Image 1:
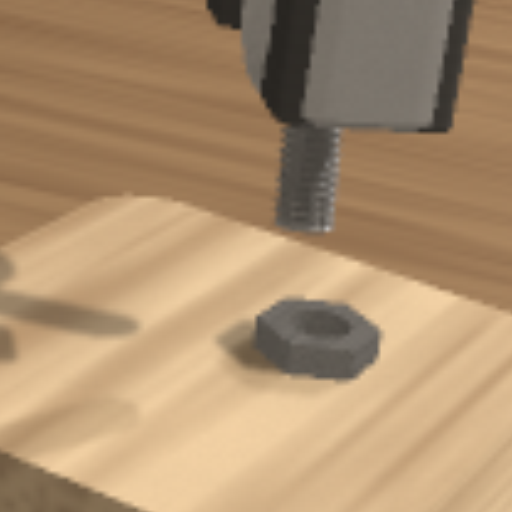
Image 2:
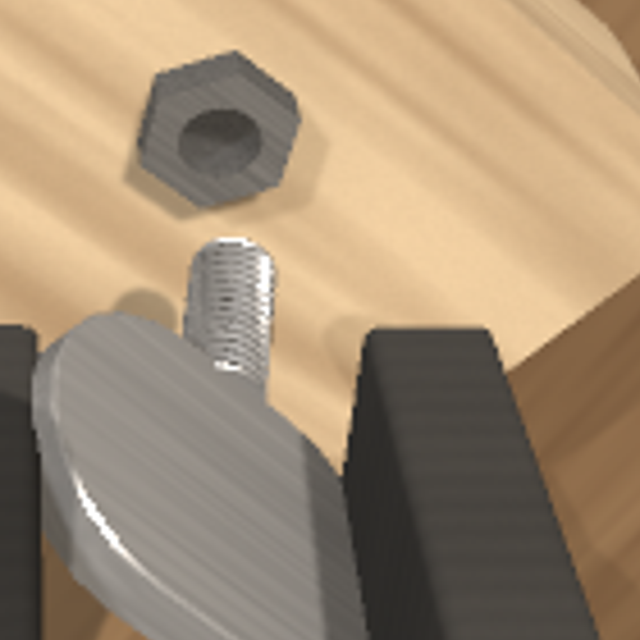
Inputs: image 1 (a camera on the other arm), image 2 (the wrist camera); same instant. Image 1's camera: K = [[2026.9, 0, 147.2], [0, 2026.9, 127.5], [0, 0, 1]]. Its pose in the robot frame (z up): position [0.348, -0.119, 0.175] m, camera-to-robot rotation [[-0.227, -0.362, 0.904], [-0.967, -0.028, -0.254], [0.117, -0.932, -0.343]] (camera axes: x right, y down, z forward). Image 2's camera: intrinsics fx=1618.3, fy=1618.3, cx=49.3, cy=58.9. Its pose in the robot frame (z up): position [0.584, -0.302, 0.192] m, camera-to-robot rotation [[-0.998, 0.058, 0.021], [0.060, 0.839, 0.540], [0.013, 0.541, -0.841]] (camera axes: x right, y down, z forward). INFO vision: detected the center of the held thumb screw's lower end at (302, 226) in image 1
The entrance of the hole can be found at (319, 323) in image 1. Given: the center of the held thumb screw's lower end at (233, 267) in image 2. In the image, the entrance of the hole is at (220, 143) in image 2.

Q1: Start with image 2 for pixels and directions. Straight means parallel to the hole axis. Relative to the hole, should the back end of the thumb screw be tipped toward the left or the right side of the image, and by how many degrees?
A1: Toward the right side, 10 degrees
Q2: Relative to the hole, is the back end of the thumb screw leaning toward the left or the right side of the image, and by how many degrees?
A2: Toward the left side, 10 degrees
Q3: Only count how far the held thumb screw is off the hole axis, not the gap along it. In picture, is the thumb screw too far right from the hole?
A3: No
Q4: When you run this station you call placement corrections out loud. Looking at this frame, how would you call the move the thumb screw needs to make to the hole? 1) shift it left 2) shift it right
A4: 2
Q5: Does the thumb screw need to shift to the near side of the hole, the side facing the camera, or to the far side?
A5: near
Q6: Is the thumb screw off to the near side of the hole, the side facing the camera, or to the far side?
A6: far
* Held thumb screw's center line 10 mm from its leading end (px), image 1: (310, 149)
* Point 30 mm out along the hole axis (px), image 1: (354, 107)
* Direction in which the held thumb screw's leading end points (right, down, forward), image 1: [-0.08, 0.98, 0.18]
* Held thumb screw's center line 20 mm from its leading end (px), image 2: (217, 424)
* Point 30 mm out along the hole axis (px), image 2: (257, 356)
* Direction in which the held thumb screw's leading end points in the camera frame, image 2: [0.16, -0.54, 0.83]
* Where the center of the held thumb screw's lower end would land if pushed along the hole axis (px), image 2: (218, 178)
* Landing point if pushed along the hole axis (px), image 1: (287, 322)
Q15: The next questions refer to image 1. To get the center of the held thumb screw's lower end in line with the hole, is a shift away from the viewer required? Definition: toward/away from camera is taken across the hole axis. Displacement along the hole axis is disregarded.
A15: Yes
